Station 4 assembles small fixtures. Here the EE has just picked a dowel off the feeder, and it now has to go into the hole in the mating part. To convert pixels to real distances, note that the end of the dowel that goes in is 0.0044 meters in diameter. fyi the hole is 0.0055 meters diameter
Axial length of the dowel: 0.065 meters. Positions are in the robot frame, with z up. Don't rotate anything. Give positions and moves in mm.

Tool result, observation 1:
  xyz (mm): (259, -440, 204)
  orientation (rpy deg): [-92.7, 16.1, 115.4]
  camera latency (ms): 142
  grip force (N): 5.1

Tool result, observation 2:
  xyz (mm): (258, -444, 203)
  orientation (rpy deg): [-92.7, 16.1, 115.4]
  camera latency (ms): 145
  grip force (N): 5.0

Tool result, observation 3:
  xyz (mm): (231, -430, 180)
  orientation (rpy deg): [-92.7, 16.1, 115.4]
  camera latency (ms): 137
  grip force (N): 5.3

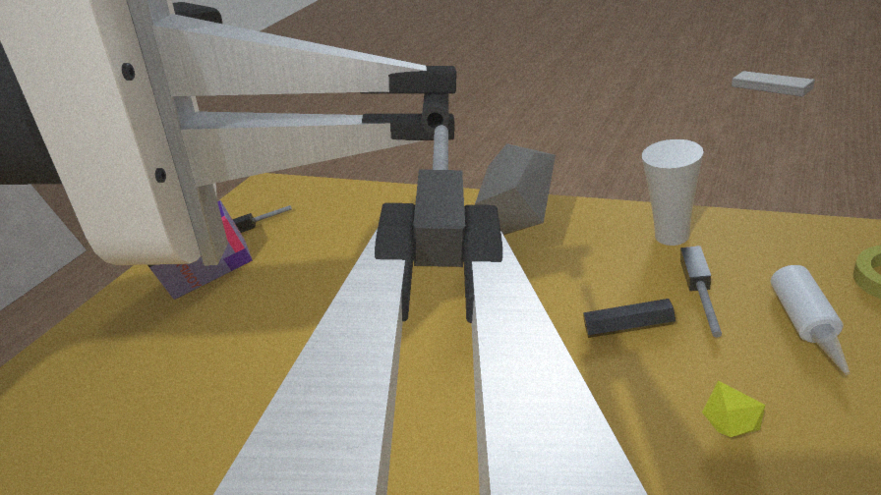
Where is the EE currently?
(231, -430, 180)

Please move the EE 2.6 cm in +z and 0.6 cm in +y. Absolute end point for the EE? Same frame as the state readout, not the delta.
(231, -424, 206)
